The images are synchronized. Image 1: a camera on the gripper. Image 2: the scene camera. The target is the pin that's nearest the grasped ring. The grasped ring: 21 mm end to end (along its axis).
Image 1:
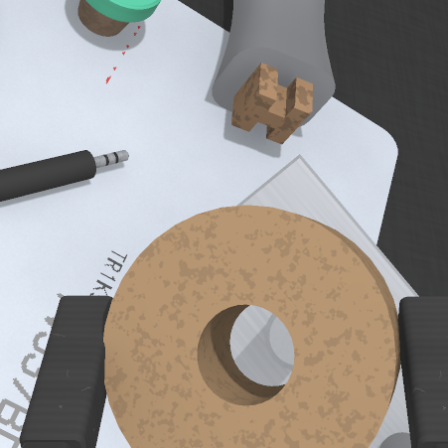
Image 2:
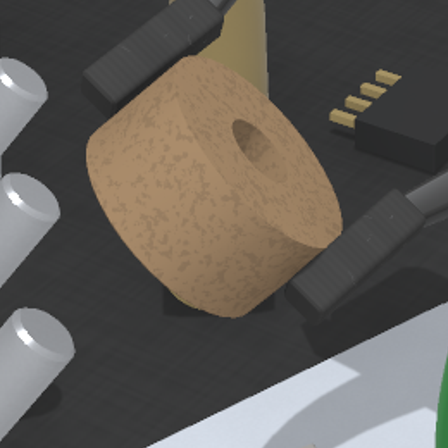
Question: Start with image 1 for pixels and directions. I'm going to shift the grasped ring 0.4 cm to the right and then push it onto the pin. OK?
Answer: No. Swing the grasped ring's rear end 9° to the right and 2° toward the top of the picture, pivoting on its leading end. Then make that move, and guide it straight on.
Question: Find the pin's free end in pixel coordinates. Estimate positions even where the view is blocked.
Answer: [298, 336]
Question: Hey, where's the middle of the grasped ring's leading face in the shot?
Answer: [271, 342]
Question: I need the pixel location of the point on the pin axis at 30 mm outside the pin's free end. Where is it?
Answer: [299, 342]
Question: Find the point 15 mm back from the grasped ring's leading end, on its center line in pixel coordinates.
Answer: [253, 351]
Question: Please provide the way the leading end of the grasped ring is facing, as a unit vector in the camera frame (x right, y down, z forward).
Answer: [0.16, 0.12, 0.98]
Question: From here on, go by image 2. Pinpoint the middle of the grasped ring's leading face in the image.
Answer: [172, 222]
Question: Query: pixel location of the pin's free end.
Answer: [46, 330]
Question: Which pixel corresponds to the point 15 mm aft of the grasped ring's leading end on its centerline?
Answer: [236, 170]
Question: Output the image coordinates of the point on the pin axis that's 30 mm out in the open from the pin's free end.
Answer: [148, 212]
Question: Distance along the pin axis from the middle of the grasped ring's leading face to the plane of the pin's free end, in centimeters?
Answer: 3.2 cm
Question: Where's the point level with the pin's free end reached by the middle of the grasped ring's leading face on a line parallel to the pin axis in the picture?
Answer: [63, 348]
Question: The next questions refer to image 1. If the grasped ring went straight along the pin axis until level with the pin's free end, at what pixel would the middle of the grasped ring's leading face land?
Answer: [275, 335]
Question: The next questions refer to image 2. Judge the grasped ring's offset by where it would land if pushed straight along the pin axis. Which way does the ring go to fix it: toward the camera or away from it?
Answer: Away from the camera, 1 mm.
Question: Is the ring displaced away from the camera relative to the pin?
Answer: No
